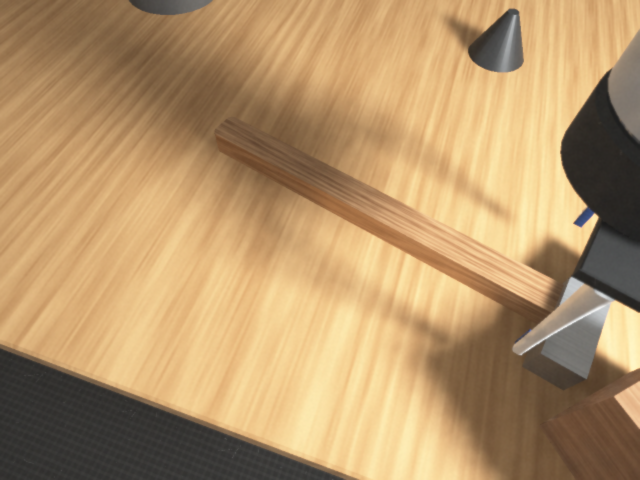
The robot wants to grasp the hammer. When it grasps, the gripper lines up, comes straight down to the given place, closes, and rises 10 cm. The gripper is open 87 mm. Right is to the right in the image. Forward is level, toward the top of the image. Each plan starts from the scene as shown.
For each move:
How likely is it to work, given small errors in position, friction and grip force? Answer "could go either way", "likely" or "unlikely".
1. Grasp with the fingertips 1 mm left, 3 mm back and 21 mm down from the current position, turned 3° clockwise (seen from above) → likely
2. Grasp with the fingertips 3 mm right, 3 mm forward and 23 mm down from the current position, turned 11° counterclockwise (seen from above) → likely
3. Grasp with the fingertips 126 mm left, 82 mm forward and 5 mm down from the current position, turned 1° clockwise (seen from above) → unlikely
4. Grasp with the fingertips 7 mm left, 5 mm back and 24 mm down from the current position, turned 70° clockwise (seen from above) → likely
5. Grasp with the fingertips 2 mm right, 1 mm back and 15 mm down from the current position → could go either way
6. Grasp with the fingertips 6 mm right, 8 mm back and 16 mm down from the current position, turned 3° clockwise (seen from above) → likely
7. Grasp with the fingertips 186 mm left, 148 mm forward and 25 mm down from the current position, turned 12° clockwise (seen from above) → unlikely
